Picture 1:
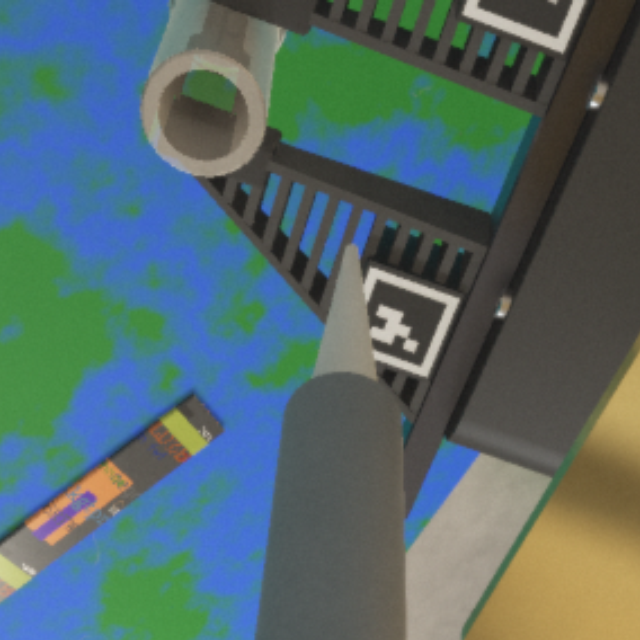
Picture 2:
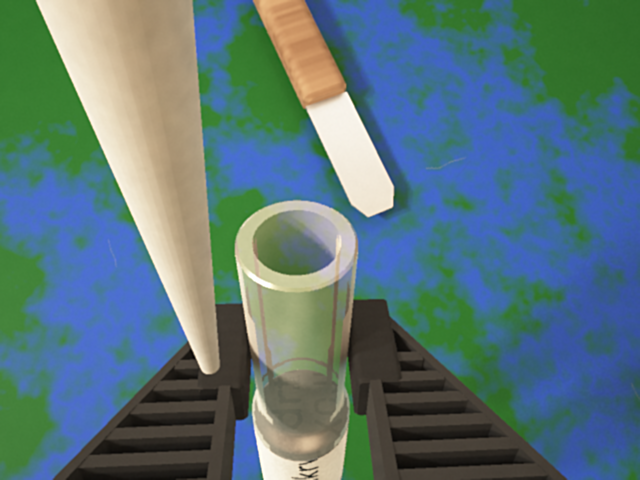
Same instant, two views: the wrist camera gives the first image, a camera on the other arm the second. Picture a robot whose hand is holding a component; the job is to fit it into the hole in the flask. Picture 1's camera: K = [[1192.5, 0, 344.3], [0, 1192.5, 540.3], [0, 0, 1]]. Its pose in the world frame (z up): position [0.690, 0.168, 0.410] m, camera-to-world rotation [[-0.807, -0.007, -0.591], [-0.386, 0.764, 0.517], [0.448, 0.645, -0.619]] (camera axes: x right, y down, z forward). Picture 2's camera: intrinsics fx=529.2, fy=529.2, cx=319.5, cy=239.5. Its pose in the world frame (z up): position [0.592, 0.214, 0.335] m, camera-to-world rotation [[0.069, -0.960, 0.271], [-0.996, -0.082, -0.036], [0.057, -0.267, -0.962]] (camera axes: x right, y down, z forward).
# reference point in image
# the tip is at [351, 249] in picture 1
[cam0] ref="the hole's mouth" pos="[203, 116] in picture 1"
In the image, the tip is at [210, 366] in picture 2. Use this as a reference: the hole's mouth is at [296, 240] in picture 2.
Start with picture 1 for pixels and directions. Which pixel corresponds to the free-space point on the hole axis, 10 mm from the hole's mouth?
[196, 143]
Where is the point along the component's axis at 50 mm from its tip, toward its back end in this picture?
[341, 452]
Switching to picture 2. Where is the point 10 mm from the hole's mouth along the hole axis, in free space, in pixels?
[295, 186]
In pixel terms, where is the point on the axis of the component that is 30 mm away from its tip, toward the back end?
[136, 72]
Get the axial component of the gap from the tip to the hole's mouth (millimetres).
8.5 mm
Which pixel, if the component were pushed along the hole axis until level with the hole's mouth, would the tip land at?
[221, 406]
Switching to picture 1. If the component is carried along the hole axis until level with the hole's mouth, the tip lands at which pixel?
[351, 223]
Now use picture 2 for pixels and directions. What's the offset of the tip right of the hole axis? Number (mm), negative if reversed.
-11.1
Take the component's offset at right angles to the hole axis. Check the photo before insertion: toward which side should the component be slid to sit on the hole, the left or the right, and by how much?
The right, 11.1 mm
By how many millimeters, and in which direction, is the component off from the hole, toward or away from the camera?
22.5 mm toward the camera
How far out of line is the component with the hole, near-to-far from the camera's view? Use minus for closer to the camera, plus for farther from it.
-22.5 mm
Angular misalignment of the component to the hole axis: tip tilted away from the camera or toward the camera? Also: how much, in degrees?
Toward, 2 deg
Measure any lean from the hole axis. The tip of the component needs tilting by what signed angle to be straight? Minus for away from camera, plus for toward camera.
-2°
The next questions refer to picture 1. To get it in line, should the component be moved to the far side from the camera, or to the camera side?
To the camera side, 12.8 mm.
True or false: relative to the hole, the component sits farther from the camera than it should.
True
